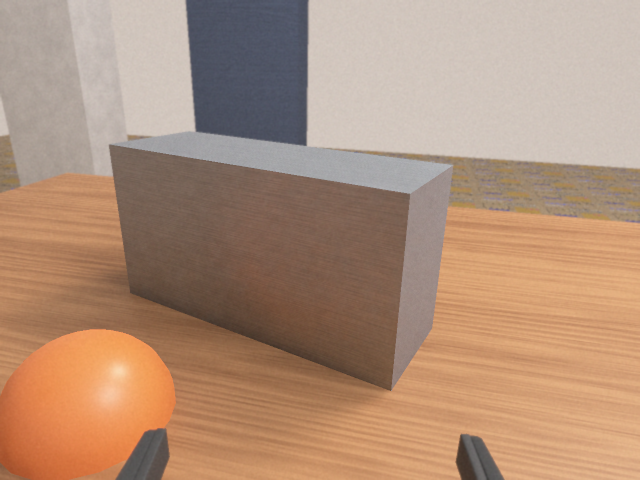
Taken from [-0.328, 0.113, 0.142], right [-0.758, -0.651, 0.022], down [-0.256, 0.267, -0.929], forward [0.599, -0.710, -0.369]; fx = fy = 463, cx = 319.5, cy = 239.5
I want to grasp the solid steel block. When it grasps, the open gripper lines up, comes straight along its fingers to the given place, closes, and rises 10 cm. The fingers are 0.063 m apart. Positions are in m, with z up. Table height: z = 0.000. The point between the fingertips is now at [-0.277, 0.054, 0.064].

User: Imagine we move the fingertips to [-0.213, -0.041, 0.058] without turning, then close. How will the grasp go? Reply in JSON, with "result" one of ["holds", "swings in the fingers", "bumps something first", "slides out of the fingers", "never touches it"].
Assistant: {"result": "bumps something first"}

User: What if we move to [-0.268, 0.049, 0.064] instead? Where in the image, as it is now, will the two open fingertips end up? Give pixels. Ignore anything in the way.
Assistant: [163, 409] and [428, 414]

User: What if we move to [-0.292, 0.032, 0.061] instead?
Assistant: [288, 426] and [555, 432]

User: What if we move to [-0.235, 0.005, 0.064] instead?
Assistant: [223, 297] and [404, 300]

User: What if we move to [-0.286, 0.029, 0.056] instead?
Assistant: [280, 424] and [531, 429]

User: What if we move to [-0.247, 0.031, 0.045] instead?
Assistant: [184, 394] and [389, 398]

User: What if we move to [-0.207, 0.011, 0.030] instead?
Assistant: [174, 352] and [330, 355]
